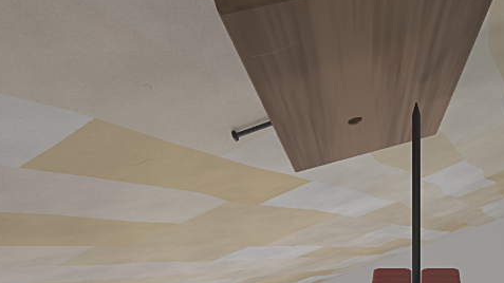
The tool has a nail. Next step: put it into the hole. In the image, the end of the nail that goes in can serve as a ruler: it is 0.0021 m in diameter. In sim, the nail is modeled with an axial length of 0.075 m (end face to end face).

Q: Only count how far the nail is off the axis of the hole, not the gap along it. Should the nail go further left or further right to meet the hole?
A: left
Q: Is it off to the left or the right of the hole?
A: right
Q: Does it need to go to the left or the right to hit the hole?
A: left
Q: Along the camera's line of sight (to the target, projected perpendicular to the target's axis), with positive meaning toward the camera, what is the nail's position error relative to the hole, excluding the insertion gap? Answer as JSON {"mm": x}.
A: {"mm": 6.2}
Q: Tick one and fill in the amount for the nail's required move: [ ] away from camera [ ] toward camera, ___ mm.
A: Away from camera, 6.2 mm
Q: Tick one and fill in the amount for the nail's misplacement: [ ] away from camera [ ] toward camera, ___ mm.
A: Toward camera, 6.2 mm
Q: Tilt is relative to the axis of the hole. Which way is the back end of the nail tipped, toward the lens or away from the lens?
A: Toward the lens
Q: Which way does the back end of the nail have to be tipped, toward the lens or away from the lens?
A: Away from the lens
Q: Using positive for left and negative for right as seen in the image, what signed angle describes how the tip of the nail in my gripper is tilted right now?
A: -18°
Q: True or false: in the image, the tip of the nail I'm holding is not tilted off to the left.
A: True
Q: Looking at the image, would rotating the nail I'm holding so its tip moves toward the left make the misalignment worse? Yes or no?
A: No
